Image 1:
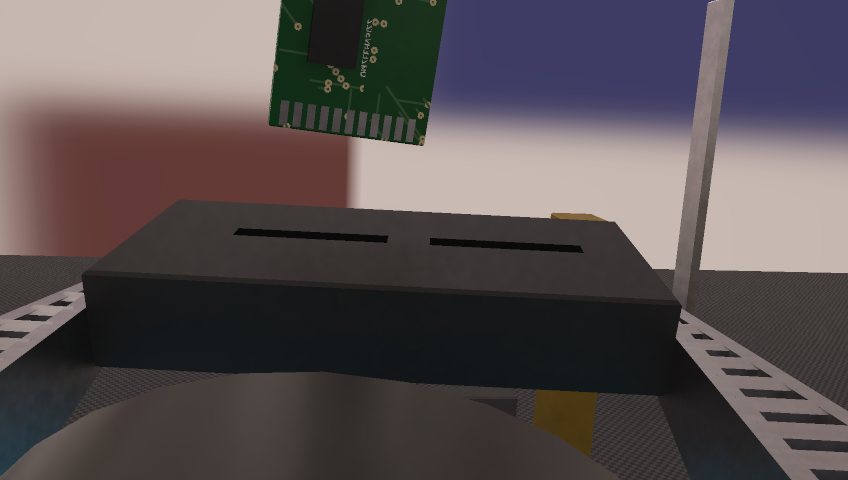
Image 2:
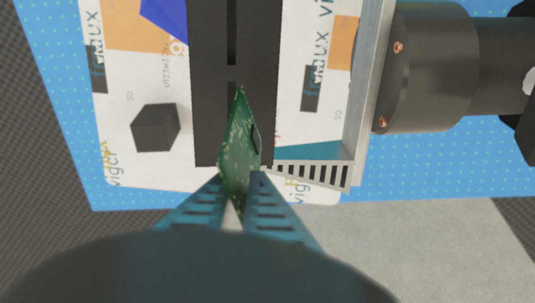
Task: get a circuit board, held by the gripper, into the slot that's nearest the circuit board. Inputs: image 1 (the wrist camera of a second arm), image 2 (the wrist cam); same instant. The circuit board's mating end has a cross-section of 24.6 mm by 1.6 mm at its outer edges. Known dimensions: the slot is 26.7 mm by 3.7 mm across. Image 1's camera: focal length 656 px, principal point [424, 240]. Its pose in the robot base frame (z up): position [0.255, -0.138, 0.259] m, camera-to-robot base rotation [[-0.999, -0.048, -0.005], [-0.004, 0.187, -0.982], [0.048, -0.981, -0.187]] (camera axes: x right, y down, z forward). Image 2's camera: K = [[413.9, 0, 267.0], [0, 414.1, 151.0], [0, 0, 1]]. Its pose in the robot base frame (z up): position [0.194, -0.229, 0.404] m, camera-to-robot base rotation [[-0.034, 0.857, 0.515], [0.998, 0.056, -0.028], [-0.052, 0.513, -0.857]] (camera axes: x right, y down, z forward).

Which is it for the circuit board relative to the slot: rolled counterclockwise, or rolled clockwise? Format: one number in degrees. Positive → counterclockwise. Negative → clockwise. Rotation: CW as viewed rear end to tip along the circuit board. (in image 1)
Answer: 20
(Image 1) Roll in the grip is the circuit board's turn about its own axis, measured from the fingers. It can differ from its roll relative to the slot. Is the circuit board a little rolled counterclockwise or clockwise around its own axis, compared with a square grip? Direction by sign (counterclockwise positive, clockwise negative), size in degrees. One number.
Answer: 20
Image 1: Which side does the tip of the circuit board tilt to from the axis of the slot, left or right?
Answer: Left
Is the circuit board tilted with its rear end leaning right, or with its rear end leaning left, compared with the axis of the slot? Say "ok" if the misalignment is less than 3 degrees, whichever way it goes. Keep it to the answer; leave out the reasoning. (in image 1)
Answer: Right
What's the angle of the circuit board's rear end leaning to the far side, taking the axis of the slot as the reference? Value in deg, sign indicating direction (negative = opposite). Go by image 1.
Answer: 6
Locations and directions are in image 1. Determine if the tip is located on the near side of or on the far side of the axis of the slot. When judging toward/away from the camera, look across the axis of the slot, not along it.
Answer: Near side
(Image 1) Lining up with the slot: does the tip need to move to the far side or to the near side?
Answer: Far side
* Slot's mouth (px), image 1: [311, 235]
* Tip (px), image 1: [348, 135]
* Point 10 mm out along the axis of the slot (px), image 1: [311, 180]
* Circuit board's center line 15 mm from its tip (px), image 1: [361, 36]
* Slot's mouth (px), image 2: [231, 110]
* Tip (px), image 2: [250, 114]
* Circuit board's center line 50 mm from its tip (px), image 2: [241, 172]
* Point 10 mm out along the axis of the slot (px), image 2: [232, 120]
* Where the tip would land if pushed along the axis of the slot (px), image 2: [247, 95]
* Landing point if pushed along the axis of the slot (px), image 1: [347, 251]
